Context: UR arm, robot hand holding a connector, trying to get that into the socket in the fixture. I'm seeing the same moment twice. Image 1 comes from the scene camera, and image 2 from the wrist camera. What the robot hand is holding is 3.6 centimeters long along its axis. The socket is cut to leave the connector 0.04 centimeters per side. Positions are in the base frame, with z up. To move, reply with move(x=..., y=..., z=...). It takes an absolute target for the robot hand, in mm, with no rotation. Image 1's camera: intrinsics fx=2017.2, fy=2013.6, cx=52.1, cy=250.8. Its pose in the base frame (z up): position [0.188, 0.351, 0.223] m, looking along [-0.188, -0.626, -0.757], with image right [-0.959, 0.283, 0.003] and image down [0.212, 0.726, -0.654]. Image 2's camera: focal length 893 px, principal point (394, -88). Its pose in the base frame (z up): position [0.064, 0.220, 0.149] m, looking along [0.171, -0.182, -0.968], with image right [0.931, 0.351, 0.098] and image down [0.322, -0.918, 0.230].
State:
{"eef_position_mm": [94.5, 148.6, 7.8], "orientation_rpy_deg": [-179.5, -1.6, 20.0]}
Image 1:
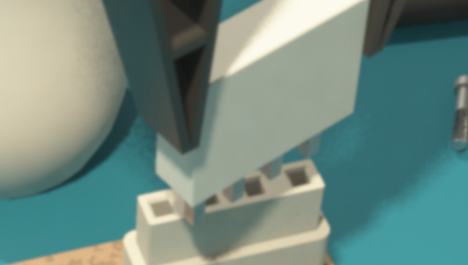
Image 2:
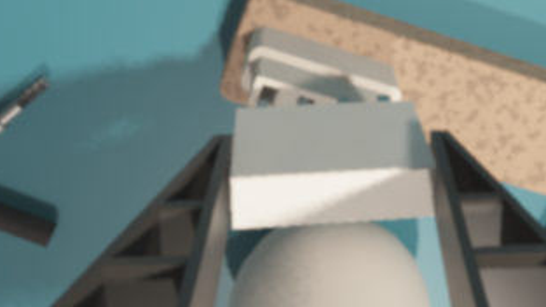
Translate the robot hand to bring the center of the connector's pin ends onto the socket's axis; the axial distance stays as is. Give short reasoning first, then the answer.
Now at [94.5, 148.6, 7.8]
Move by [1.6, -4.1, 0.0]
x: 94.5 + 1.6 = 96.1
y: 148.6 - 4.1 = 144.5
z: 7.8 + 0.0 = 7.8
So: move(x=96.1, y=144.5, z=7.8)
